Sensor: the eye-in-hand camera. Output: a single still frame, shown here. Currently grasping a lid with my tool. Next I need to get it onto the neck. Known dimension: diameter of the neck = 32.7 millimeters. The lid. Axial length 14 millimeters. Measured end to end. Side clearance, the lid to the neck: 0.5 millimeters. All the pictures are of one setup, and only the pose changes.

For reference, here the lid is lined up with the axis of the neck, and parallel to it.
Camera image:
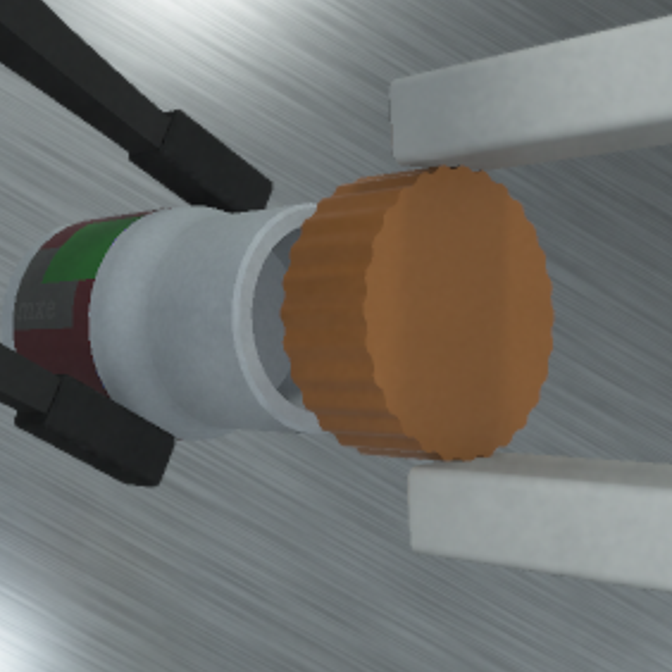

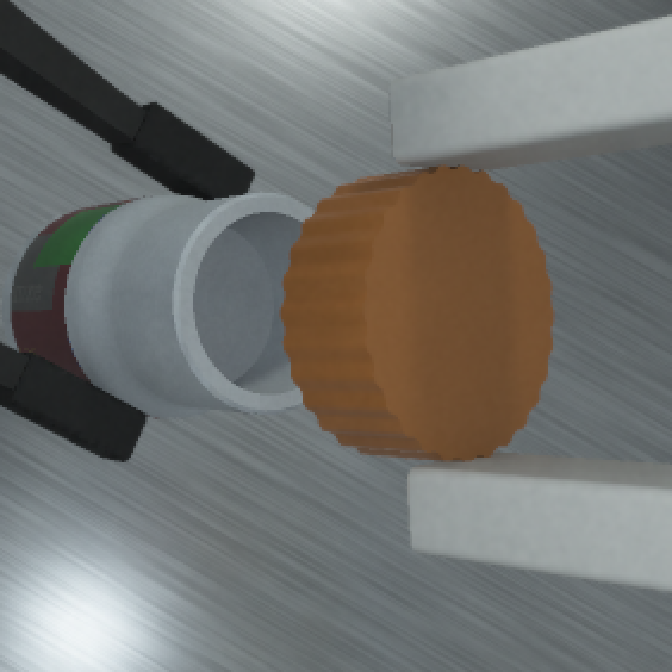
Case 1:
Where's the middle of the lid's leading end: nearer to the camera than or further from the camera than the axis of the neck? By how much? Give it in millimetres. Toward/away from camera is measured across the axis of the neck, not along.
further, 4 mm
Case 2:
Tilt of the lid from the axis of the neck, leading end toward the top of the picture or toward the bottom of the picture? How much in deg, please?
down, 0.9°
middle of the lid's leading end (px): [382, 315]
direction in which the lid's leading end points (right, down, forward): [-0.65, 0.05, 0.76]

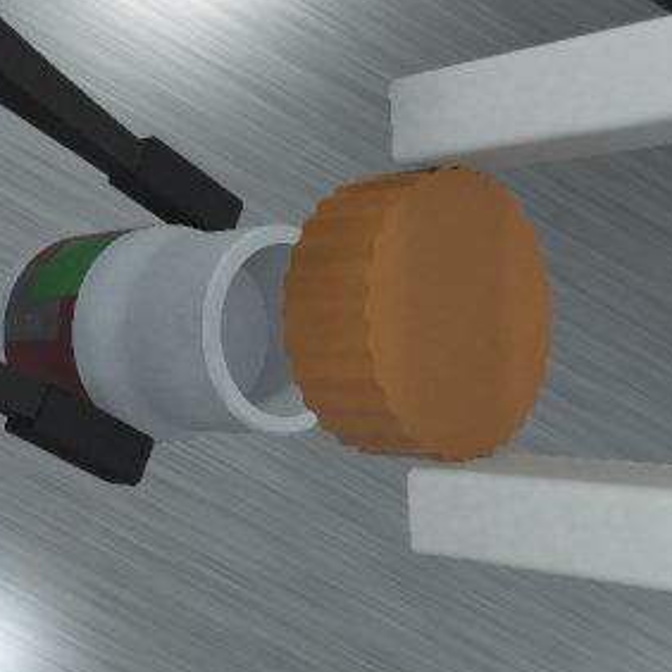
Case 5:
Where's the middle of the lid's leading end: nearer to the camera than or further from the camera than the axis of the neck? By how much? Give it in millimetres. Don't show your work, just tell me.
nearer, 7 mm
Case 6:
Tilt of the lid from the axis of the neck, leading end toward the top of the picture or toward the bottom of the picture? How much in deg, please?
up, 0.1°
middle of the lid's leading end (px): [382, 315]
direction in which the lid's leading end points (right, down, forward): [-0.66, 0.04, 0.75]

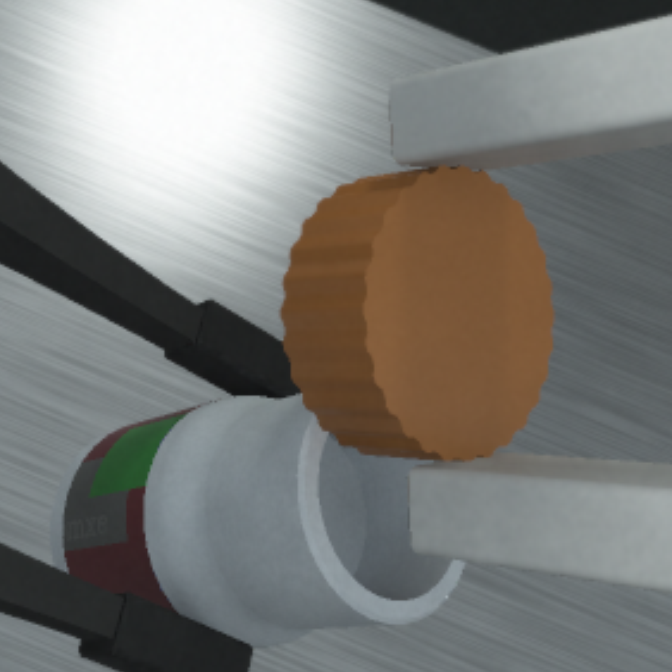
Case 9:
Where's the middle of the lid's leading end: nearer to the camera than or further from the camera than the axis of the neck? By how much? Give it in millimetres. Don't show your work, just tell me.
further, 3 mm
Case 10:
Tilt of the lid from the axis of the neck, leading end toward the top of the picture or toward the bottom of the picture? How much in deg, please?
up, 11.4°
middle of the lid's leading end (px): [382, 315]
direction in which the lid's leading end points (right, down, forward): [-0.65, 0.05, 0.76]

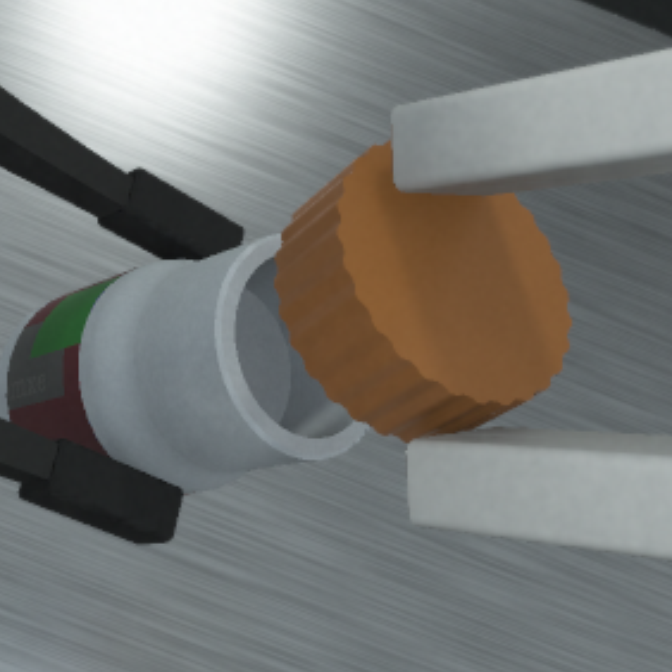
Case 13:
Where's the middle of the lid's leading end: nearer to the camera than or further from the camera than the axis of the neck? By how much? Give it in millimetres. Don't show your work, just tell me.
further, 2 mm
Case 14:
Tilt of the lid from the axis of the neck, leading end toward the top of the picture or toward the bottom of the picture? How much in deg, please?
down, 14.3°
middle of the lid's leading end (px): [391, 311]
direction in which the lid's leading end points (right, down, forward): [-0.51, 0.43, 0.75]

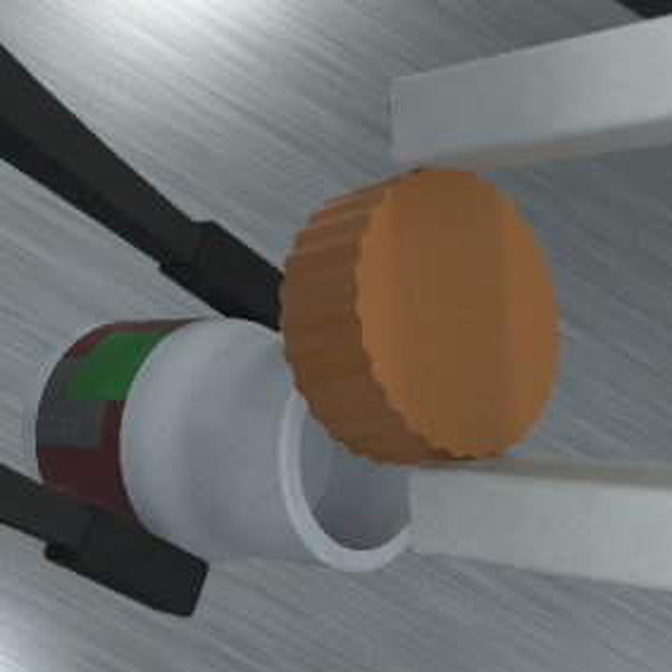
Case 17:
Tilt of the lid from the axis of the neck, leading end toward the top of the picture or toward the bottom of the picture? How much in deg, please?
down, 6.9°
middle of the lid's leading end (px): [385, 325]
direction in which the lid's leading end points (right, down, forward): [-0.60, 0.16, 0.78]

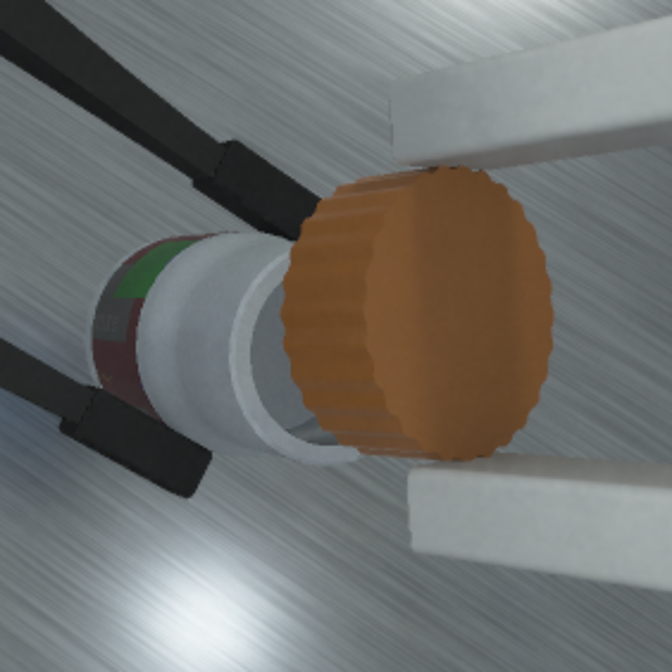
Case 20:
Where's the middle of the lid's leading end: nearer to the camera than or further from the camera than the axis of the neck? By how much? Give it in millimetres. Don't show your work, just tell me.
nearer, 1 mm
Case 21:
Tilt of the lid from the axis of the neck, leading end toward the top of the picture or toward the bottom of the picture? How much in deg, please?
down, 4.1°
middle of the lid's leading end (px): [382, 315]
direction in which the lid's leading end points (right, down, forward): [-0.65, 0.05, 0.76]

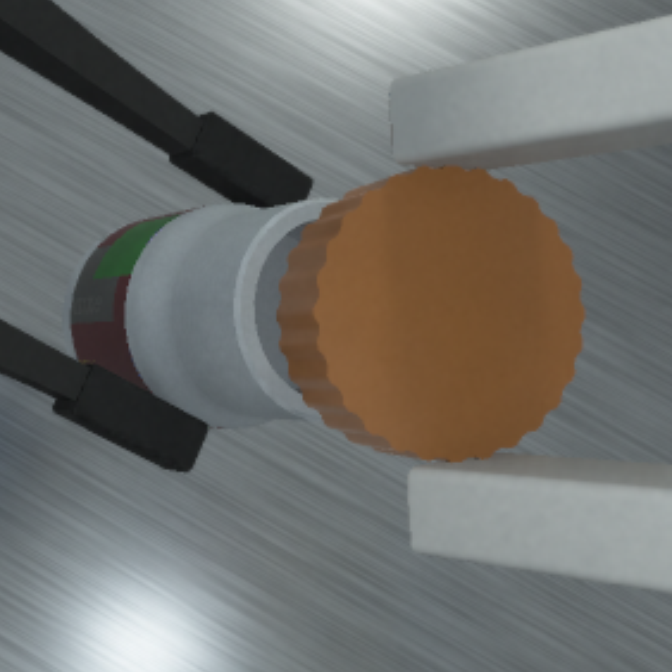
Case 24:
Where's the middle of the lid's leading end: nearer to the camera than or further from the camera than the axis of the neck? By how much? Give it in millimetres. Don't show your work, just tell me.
further, 2 mm
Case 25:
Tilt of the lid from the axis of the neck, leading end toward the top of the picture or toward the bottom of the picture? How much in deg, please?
down, 0.8°
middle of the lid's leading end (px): [406, 316]
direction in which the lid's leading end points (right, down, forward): [-0.29, 0.06, 0.96]
